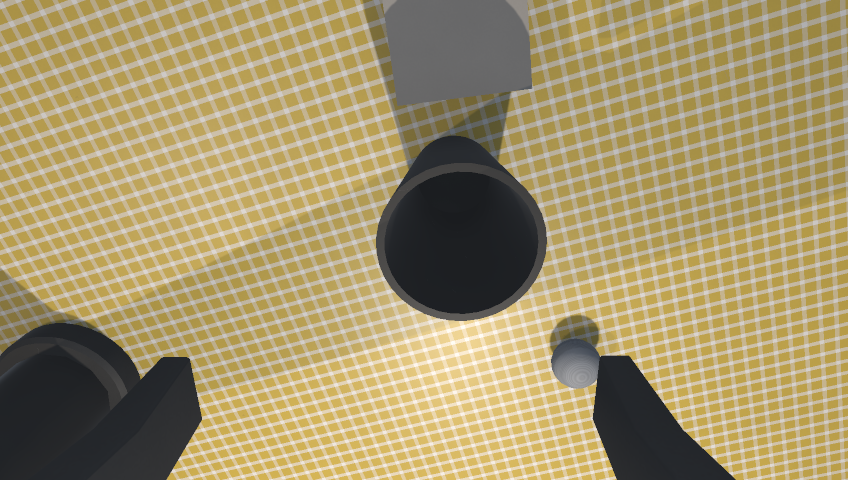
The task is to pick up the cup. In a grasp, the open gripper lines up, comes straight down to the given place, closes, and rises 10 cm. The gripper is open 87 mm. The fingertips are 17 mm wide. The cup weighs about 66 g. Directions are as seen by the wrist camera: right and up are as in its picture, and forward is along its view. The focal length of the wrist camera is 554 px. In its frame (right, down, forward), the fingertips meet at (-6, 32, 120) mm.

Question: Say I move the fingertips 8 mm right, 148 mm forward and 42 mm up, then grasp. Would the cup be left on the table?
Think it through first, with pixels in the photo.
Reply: Open fingertips: (337, 221) and (517, 219)
Their height above the table: 65 mm
Way in: a finger hits the cup at (545, 254).
Answer: Yes.

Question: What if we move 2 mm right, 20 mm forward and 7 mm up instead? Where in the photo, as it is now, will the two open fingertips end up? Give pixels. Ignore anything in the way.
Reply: (235, 341) and (577, 339)

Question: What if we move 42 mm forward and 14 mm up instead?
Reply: (253, 303) and (550, 301)
